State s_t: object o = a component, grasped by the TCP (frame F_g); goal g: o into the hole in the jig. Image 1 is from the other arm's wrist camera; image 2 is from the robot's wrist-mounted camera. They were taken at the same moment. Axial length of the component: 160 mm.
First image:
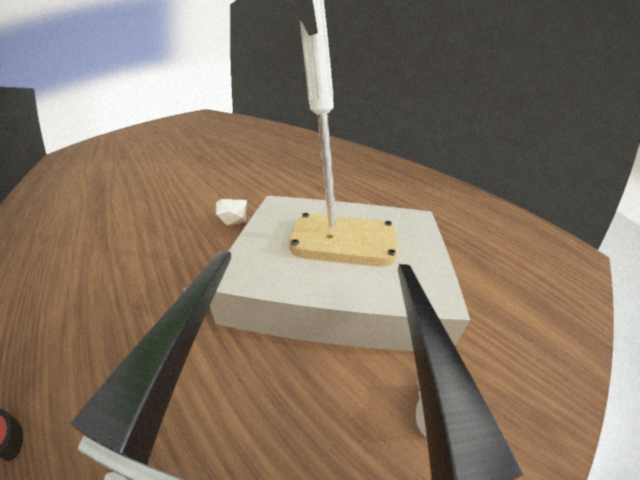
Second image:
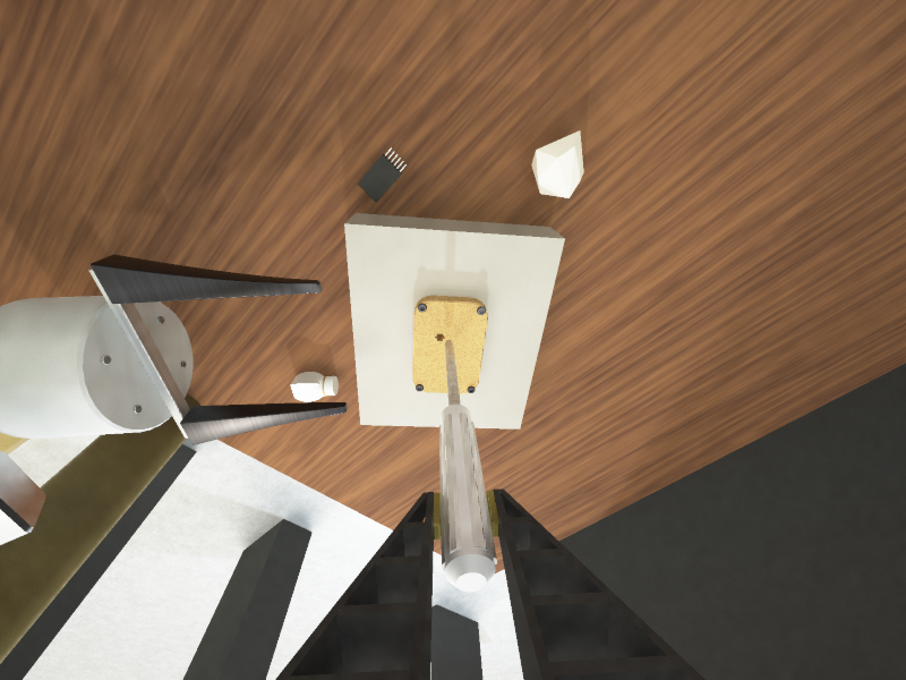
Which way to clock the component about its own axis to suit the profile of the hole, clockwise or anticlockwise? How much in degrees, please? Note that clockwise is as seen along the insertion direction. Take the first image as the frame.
Can't tell exactly from this view: somewhere between 7 degrees clockwise and 25 degrees anticlockwise. A closer look or another angle would help.

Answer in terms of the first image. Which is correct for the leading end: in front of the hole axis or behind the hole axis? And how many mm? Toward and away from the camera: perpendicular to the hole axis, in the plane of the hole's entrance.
Behind, 6 mm

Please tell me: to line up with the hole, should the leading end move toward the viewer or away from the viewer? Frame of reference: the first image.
Toward

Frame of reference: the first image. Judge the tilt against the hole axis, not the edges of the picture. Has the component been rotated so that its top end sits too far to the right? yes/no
no

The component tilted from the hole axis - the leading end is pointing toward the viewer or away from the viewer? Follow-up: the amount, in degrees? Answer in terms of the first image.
Toward, 1 degree

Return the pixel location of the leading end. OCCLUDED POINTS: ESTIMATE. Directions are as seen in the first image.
(332, 226)

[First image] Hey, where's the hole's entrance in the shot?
(329, 236)

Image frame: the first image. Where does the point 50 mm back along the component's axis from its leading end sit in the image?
(326, 160)

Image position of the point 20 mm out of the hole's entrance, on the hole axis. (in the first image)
(330, 212)

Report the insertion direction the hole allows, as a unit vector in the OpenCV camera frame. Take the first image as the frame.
[-0.03, 0.83, 0.56]

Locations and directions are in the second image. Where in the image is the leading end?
(448, 343)

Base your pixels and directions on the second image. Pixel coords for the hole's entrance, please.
(440, 337)

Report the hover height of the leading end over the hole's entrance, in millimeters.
5 mm

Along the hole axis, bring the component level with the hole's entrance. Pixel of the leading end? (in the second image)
(448, 339)

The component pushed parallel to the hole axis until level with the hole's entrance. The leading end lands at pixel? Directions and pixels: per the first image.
(332, 231)

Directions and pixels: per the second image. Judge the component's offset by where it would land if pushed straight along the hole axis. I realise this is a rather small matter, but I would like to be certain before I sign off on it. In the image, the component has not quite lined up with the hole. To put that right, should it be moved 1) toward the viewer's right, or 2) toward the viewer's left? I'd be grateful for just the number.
2

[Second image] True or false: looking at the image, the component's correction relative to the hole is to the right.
False
